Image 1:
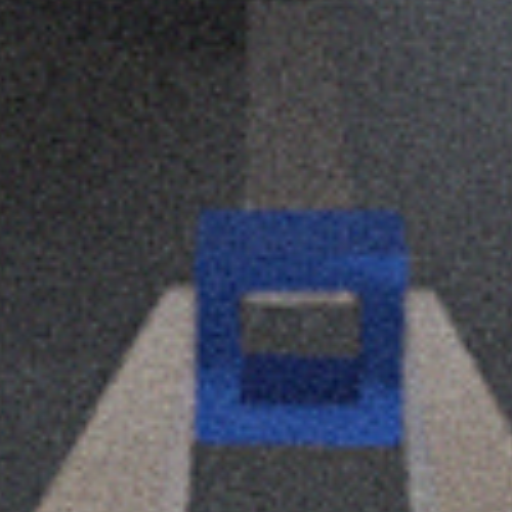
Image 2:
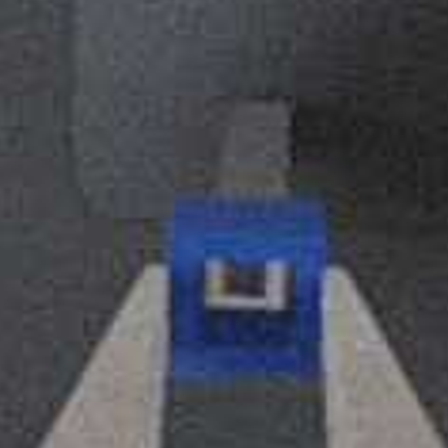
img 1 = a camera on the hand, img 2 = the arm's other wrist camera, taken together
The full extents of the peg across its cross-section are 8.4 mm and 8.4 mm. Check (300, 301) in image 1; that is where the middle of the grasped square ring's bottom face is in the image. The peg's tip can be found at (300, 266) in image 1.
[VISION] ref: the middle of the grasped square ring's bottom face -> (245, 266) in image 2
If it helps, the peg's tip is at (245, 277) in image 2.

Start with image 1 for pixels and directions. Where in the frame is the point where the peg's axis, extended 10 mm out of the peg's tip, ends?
(304, 323)
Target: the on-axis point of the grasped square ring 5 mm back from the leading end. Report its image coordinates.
(300, 327)
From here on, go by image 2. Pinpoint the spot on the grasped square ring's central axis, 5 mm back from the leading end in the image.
(245, 286)
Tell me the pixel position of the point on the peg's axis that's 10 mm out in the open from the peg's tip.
(241, 314)
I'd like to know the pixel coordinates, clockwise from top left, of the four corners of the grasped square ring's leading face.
(170, 196), (322, 198), (317, 334), (172, 332)
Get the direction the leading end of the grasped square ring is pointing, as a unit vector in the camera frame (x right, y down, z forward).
[-0.03, -0.35, 0.94]
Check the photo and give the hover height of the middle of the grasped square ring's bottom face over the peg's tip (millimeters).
2.1 mm
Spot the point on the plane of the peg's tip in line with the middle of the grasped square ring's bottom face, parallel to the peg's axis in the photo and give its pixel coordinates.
(246, 259)
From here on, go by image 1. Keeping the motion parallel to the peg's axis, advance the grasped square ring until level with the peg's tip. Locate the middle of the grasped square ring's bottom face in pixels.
(299, 289)
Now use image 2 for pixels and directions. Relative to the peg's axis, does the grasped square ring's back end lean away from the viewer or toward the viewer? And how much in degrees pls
Away, 2 degrees
